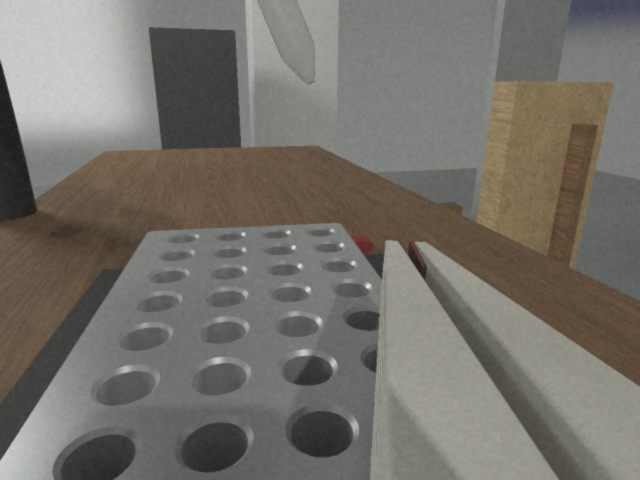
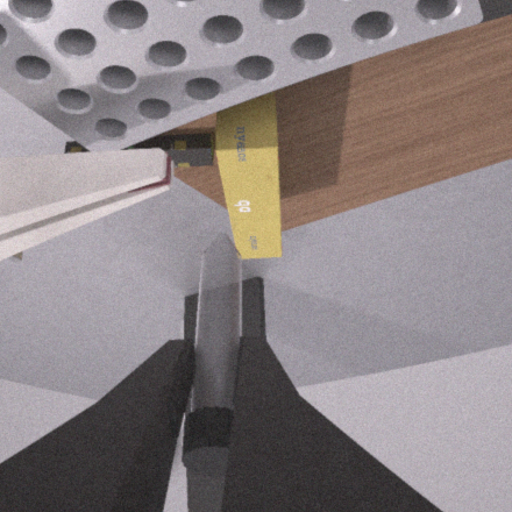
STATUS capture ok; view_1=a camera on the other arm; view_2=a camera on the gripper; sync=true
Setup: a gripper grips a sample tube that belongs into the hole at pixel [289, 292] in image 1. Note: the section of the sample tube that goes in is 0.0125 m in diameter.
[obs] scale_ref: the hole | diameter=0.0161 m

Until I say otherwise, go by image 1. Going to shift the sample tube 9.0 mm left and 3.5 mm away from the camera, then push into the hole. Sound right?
Not yet. Swing the sample tube's back end 23 deg right and 9 deg toward the camera, pivoting on its leading end. Then make that move, and slide it straight in.
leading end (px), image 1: [311, 83]
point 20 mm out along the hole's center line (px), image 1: [288, 247]
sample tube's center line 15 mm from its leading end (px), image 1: [293, 41]
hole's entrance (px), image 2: [222, 32]
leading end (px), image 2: [222, 236]
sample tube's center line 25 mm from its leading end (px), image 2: [220, 290]
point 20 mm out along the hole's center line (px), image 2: [222, 69]
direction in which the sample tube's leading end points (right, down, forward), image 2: [-0.07, -0.63, 0.77]
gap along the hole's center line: 83.6 mm
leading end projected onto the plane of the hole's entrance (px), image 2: [224, 48]
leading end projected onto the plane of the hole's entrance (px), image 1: [311, 295]
